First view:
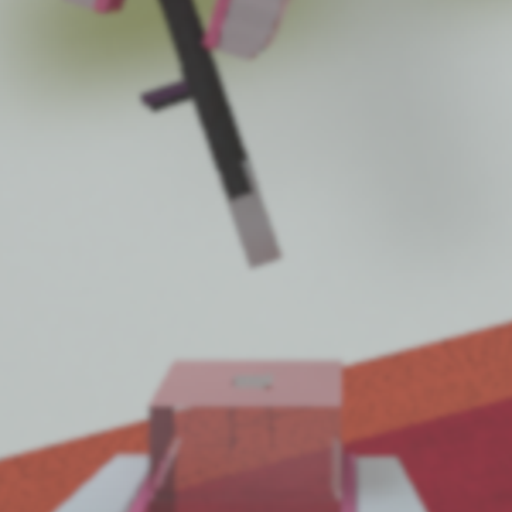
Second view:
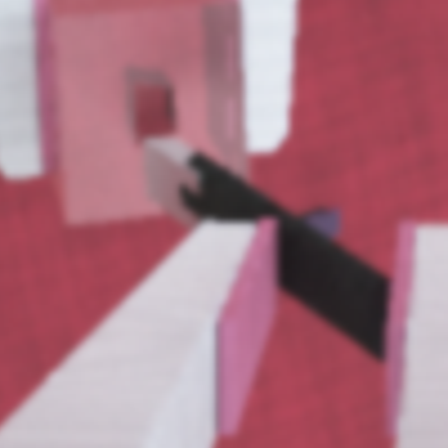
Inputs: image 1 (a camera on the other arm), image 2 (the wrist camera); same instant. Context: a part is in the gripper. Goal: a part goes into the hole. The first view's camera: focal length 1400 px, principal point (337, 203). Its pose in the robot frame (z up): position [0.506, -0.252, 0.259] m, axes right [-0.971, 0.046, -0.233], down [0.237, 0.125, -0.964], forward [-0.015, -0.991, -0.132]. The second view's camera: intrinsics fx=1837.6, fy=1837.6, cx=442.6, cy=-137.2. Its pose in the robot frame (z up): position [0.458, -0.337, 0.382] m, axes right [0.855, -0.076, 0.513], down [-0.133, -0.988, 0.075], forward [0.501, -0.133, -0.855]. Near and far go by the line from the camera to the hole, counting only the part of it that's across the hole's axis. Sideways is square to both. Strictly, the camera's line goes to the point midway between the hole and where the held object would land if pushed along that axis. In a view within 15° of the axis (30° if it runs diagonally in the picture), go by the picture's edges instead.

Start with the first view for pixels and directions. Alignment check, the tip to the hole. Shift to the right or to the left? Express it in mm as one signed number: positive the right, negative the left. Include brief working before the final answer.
Tip at (266, 263), hole at (252, 381)
Gap along the axis ≈ 10.9 mm
Pushed straight in, it lands at (266, 378)
Its miss has a component of 14.5 px to the right
Scale that way ≈ 10.68 px/mm
Offset = 14.5 / 10.68 = 1.4 mm
Final answer: -1.4
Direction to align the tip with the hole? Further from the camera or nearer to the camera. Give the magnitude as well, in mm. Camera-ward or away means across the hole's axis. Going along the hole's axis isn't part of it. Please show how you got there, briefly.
The first view: tip at (266, 263), hole at (252, 381)
The second view: tip at (159, 162), hole at (155, 112)
Let g be the gap along the axis, d the offset away from the first view's camera, and s the offset to the right in the first view
s ≈ 1.4 mm
In the first view it looks 10.9 mm out along the axis: 0.98 g + 0.22 d = 10.9
In the second view it looks 3.8 mm out along the axis: 0.3 g + 0.88 d - 0.36 s = 3.8
Solving: g = 10.9 mm, d = 1.2 mm
Final answer: nearer, 1.2 mm
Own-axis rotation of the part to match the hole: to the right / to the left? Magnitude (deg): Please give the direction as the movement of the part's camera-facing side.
left, 2°
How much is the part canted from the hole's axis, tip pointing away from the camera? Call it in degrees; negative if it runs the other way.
-8
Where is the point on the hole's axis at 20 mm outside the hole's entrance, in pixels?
(252, 167)
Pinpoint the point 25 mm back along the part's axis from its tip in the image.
(179, 11)
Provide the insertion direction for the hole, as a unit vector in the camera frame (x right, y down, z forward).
[-0.01, 1.00, 0.10]
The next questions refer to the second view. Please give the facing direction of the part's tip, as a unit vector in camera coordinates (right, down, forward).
[-0.60, -0.21, 0.78]
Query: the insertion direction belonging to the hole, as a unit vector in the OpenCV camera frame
[-0.29, -0.13, 0.95]
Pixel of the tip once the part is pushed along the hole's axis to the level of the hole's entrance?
(141, 127)
